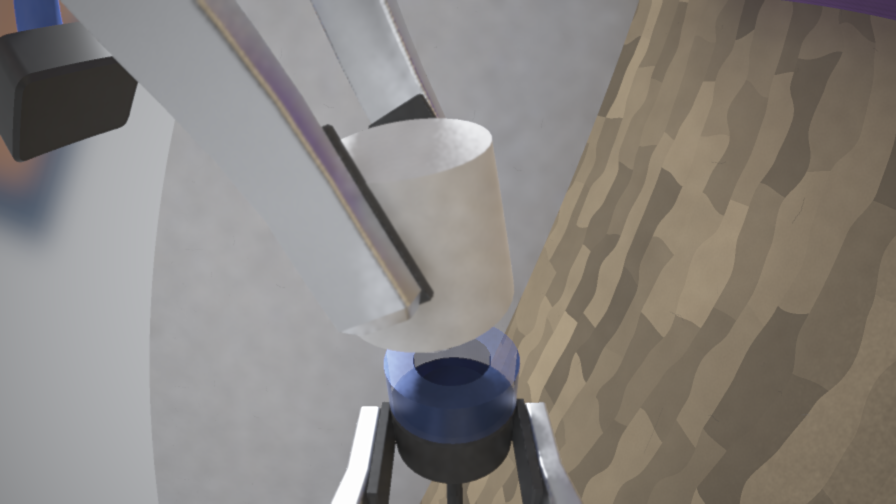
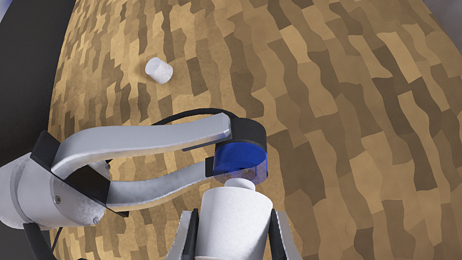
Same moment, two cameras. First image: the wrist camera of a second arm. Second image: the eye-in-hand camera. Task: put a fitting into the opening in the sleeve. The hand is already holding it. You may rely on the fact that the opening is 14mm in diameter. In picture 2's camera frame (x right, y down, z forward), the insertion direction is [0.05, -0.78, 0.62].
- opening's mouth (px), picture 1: (451, 358)
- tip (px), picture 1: (433, 327)
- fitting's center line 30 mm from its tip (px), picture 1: (406, 165)
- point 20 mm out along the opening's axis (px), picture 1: (449, 261)
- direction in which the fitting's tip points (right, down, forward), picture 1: [0.11, 0.83, 0.54]
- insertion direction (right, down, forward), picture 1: [0.03, 0.88, 0.47]
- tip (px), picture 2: (240, 185)
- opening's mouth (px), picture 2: (240, 175)
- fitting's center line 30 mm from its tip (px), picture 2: (228, 256)
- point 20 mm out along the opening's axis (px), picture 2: (238, 219)
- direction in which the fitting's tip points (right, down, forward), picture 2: [0.16, -0.74, 0.65]
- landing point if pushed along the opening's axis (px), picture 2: (240, 172)
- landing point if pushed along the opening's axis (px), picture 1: (435, 355)

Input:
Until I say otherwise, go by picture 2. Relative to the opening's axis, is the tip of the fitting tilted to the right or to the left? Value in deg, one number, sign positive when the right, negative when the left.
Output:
6

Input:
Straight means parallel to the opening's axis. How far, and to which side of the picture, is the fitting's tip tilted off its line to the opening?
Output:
6° to the right

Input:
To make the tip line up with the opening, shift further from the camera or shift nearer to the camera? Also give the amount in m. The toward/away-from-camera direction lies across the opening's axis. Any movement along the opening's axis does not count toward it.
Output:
further, 0.0032 m

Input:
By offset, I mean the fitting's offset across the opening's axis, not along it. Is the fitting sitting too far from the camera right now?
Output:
No

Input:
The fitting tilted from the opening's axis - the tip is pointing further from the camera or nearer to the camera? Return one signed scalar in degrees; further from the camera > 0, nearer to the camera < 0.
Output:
3

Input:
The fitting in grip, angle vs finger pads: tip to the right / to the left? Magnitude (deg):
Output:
right, 8°

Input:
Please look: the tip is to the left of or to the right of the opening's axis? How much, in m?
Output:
right, 0.0001 m
